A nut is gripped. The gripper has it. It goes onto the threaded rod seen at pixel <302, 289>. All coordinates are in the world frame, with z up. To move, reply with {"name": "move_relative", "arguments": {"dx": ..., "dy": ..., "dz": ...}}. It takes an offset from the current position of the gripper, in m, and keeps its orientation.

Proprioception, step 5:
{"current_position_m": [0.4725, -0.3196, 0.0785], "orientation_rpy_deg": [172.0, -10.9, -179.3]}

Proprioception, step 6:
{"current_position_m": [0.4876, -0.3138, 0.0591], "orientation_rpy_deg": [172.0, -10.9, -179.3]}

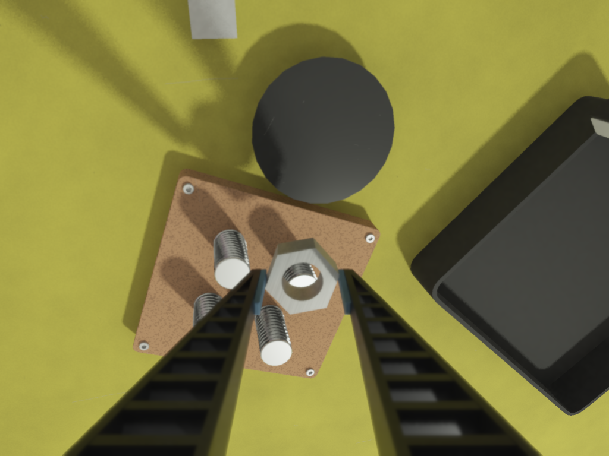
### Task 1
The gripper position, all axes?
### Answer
[0.4876, -0.3138, 0.0591]
